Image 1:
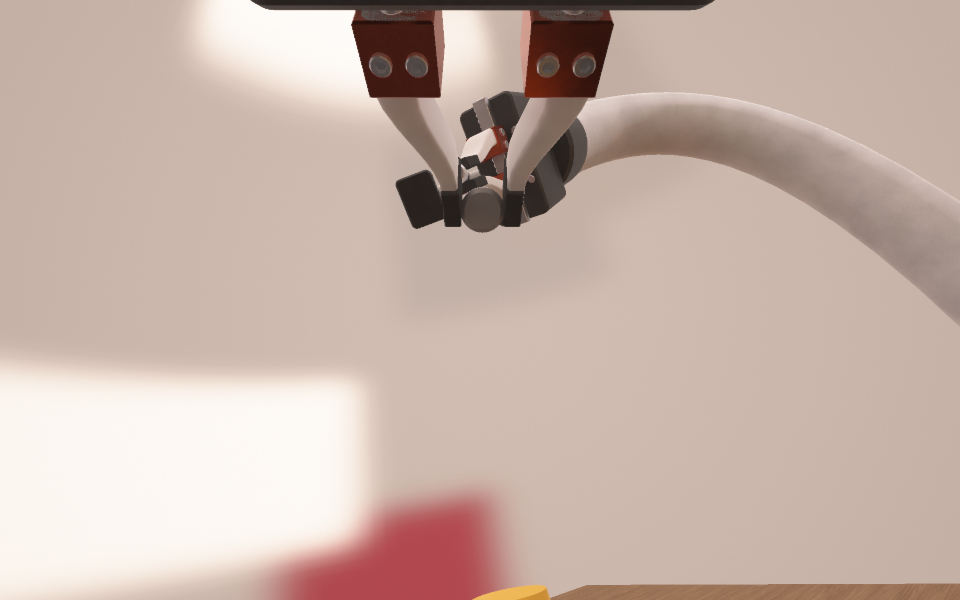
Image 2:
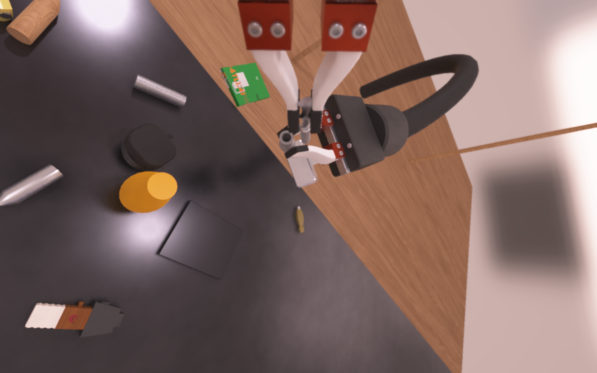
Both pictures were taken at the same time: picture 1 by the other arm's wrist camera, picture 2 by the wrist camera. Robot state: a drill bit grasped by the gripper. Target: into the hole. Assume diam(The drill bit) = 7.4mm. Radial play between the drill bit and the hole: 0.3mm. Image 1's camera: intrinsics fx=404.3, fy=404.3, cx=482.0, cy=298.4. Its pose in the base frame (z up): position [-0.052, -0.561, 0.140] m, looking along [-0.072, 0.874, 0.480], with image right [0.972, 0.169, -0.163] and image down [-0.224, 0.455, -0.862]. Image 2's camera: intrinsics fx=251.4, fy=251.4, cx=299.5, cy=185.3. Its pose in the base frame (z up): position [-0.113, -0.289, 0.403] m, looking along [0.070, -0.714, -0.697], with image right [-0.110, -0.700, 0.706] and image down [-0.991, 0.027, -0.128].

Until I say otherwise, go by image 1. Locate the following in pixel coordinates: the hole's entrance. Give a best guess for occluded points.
(482, 204)
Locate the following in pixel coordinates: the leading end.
(456, 171)
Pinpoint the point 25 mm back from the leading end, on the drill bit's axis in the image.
(460, 174)
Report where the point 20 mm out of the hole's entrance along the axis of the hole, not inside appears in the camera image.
(482, 200)
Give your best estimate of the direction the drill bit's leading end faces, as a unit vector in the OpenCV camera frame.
[-0.01, 0.26, -0.97]
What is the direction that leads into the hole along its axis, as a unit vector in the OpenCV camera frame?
[0.00, 0.30, -0.95]
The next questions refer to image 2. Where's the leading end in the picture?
(305, 139)
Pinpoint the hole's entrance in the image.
(286, 137)
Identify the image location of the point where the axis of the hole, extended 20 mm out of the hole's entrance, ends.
(285, 130)
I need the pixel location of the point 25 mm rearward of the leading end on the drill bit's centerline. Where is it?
(305, 130)
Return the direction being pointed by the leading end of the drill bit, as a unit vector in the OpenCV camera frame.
[0.03, 0.06, 1.00]
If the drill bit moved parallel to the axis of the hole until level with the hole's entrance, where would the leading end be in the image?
(304, 144)
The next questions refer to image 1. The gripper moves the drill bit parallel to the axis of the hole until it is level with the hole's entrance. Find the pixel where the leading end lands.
(453, 171)
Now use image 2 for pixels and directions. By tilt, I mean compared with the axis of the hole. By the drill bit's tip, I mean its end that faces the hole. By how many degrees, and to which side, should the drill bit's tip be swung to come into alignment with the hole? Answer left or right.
3 degrees, left
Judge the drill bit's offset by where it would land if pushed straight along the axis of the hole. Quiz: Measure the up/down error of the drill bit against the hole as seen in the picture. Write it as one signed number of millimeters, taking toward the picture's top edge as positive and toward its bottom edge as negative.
-6.2 mm
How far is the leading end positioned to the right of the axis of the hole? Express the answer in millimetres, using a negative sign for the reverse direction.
15.5
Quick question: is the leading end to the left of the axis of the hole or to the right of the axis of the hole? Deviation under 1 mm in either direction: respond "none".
right
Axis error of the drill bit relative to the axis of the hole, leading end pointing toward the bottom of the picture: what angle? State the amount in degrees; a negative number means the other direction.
-1
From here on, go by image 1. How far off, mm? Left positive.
11.1 mm
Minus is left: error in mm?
-11.1 mm
